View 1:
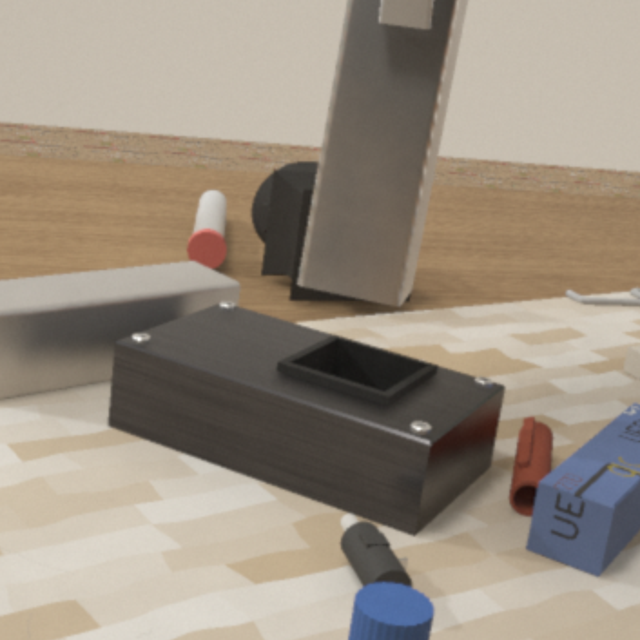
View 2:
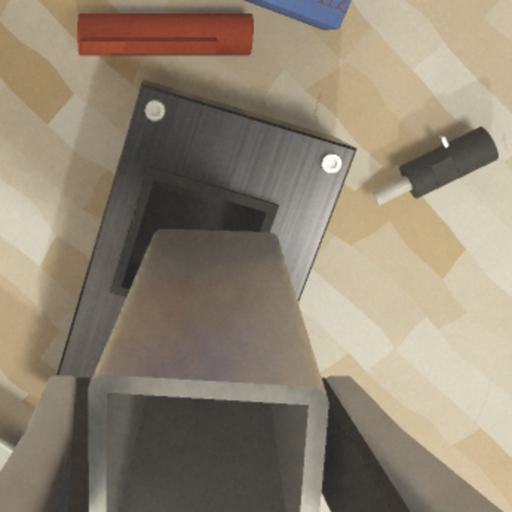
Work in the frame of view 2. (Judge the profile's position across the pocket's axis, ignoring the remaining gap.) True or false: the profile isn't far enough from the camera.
False
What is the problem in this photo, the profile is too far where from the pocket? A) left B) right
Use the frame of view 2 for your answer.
B
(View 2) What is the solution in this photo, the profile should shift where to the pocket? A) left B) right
A
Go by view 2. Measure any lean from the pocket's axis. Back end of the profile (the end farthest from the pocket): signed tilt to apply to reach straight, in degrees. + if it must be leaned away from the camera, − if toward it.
2°
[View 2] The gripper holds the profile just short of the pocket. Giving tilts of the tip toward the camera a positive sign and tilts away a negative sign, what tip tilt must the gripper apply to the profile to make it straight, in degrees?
+2°
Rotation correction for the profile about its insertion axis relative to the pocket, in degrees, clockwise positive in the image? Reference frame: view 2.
+16
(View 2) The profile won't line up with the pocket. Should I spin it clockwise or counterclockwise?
Spin it 16° clockwise.
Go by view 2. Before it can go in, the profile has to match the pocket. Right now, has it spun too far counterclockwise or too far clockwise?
counterclockwise
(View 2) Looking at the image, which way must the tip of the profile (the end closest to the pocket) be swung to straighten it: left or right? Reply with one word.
left
